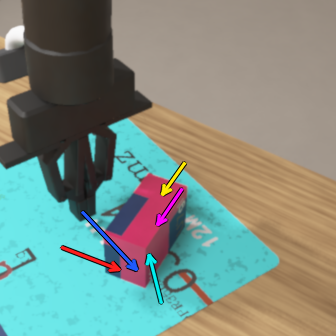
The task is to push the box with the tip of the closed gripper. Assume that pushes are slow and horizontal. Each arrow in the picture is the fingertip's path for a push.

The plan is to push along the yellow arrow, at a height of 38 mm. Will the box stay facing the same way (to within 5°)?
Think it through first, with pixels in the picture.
The push goes from (184, 163) to (162, 193).
In the picture, it goes mostly down.
The center of mass is at (146, 229). Projected to the push's height, it's at (146, 215).
The push's line passes through the center of mass.
Pushing down, through the center of mass, slides it with almost no turn.
Answer: Yes
